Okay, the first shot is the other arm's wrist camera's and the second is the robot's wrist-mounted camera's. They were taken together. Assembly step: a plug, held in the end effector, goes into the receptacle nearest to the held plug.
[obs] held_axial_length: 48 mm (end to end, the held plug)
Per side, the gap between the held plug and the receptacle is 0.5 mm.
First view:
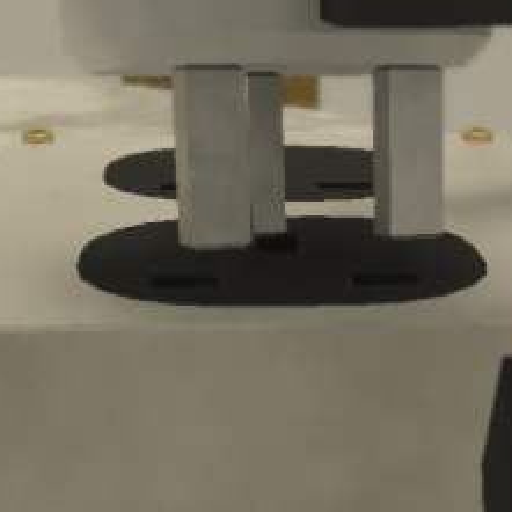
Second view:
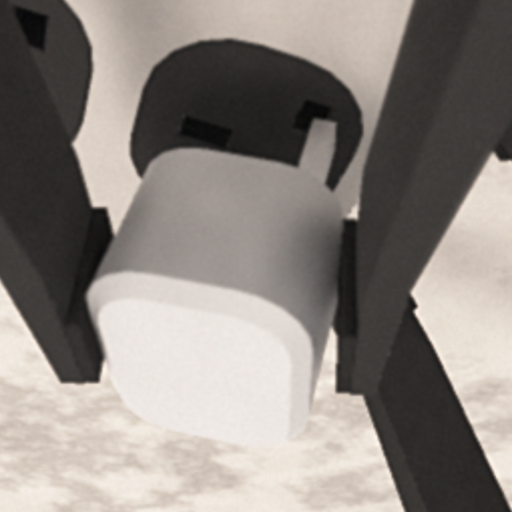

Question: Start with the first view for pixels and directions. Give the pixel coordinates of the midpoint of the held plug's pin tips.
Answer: [281, 238]
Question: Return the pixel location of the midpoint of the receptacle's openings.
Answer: [281, 256]
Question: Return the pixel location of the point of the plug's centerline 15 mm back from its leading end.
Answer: [277, 96]
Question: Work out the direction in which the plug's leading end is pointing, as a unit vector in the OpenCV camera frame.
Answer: [0.02, 0.97, 0.26]
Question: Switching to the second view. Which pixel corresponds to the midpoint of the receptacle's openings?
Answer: [244, 144]
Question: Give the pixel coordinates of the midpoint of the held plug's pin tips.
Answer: [273, 169]
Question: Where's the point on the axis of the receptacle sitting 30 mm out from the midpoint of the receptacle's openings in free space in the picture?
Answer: [229, 271]
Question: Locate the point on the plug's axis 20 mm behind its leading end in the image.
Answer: [246, 246]
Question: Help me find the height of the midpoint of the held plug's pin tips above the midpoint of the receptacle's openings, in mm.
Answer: 4
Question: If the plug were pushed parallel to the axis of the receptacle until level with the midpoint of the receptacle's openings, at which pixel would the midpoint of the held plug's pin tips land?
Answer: [274, 155]
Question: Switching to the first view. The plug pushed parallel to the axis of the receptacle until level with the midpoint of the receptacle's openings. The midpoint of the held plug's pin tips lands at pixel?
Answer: [281, 270]
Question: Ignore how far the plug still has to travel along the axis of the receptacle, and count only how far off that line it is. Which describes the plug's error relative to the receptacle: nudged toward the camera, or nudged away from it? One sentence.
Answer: It's nudged toward the camera.
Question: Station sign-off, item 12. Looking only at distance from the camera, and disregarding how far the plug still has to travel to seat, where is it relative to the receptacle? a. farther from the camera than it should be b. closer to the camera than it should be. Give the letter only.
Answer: b
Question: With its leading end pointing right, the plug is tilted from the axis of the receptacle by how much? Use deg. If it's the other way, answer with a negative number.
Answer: 1.5
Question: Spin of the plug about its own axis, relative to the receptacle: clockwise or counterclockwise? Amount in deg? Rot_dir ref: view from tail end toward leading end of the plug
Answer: 19.0 degrees counterclockwise
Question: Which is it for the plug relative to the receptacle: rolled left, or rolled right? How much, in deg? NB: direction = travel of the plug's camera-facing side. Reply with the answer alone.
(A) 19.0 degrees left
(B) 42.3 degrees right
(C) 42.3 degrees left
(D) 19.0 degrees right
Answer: D
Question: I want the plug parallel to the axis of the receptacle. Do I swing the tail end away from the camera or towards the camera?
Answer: Towards
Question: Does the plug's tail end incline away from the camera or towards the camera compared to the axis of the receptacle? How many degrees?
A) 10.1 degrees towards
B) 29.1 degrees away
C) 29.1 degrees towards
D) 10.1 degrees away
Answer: D
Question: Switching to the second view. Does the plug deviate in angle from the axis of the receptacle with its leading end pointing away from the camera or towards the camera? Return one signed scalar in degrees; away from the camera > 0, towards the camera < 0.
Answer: 1.4
